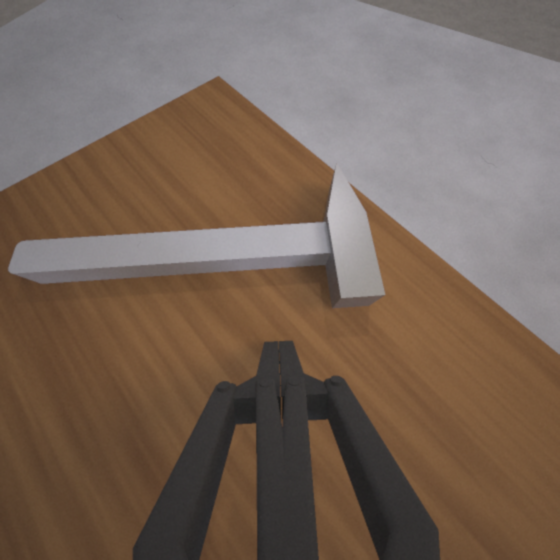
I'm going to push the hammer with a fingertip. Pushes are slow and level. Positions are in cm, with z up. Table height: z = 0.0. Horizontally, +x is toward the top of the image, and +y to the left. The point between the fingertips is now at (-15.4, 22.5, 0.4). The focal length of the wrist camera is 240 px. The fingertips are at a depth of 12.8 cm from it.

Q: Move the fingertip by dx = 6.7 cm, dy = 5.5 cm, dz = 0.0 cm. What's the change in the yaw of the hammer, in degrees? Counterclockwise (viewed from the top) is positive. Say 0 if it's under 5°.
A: -16

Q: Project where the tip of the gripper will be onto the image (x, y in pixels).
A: (192, 240)

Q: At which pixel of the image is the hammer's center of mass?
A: (325, 246)

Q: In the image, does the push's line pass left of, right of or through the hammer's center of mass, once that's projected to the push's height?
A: Left of it
